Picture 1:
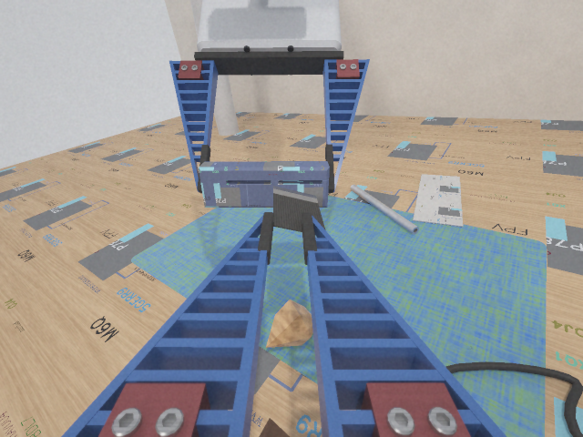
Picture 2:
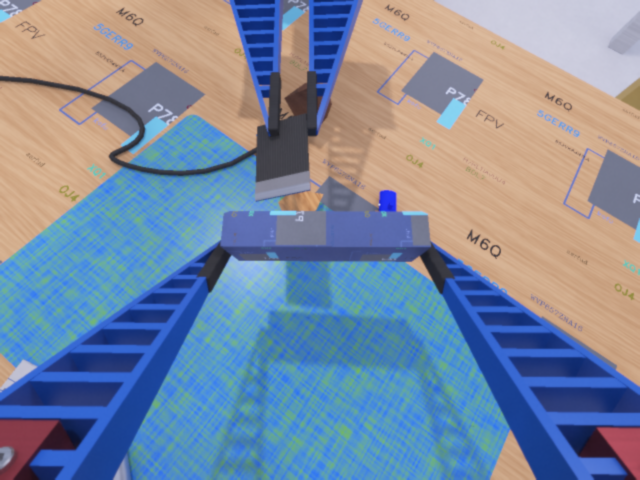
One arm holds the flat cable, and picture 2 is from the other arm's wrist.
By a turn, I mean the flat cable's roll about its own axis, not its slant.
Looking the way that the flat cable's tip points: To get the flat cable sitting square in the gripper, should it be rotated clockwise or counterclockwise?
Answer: Counterclockwise
